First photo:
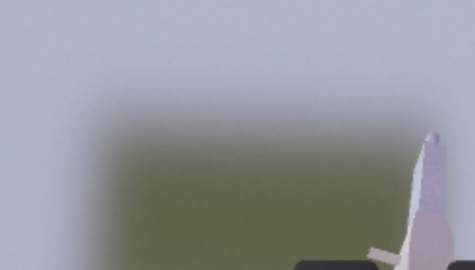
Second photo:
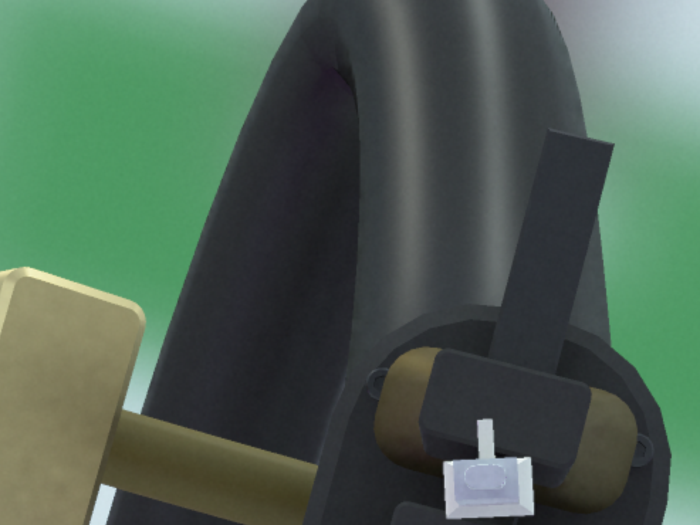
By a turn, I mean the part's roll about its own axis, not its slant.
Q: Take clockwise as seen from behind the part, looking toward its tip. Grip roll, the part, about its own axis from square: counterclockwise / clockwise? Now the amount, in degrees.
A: 18 degrees clockwise
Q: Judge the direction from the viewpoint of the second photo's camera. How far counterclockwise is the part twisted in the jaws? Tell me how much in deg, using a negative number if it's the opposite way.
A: 18
